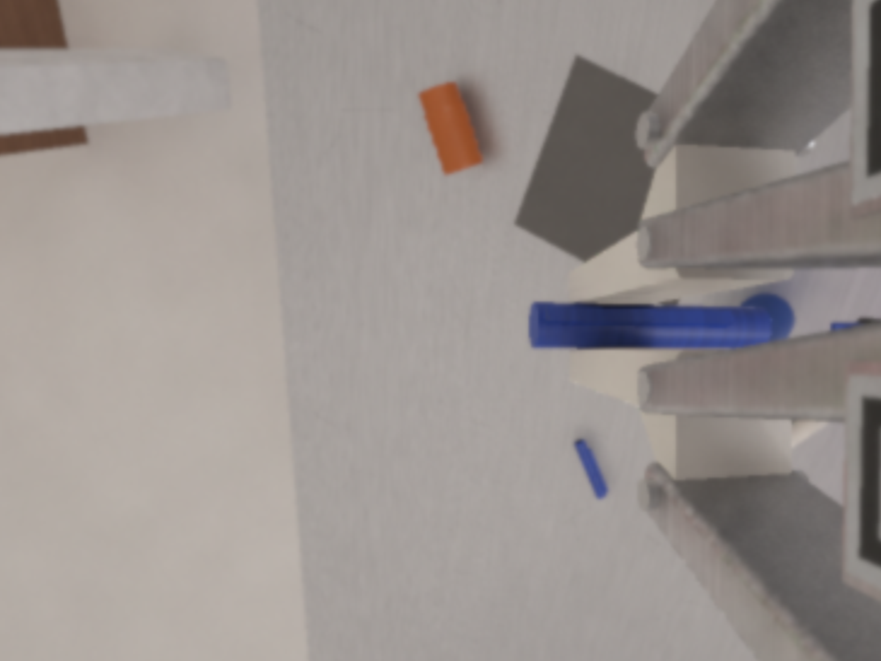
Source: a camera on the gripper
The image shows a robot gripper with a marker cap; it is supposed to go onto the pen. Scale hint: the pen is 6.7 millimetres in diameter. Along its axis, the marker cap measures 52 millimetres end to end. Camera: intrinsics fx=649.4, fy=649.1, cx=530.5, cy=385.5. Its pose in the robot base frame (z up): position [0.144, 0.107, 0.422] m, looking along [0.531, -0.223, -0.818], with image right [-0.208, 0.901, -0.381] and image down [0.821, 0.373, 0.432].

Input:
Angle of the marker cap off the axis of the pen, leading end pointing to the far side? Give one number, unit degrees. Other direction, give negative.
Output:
2
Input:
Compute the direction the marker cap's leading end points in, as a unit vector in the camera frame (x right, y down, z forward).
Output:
[0.98, 0.00, 0.21]
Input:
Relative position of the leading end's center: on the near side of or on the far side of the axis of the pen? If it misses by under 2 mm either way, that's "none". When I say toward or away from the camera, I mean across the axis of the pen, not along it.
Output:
far side
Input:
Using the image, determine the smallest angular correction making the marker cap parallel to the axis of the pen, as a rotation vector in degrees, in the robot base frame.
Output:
[5, -3, -5]
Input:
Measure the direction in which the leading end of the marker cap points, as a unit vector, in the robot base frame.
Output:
[-0.09, 0.83, -0.55]
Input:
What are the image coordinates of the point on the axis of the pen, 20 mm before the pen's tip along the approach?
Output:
(748, 312)
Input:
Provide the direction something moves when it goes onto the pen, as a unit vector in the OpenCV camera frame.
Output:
[0.97, 0.12, 0.20]
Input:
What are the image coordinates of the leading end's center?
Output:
(760, 328)
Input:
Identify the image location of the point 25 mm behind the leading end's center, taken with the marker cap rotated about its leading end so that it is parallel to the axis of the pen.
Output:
(655, 313)
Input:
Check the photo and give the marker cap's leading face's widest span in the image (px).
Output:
43
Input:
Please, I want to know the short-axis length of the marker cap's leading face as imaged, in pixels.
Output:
24
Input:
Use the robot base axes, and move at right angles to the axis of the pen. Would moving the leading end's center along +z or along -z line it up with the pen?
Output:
+z
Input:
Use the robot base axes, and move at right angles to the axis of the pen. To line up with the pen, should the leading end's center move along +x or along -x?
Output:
-x
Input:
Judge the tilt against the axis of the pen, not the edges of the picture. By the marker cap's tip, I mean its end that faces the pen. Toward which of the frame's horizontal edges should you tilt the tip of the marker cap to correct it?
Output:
Toward the bottom edge
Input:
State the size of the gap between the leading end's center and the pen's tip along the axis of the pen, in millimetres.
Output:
11
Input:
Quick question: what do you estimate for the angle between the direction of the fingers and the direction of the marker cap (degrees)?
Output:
90
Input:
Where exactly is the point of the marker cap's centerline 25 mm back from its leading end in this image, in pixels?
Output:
(655, 327)
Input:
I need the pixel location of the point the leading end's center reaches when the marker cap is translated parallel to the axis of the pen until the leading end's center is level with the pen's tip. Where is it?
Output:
(805, 335)
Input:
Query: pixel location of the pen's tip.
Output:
(832, 326)
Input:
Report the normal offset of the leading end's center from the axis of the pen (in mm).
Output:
9
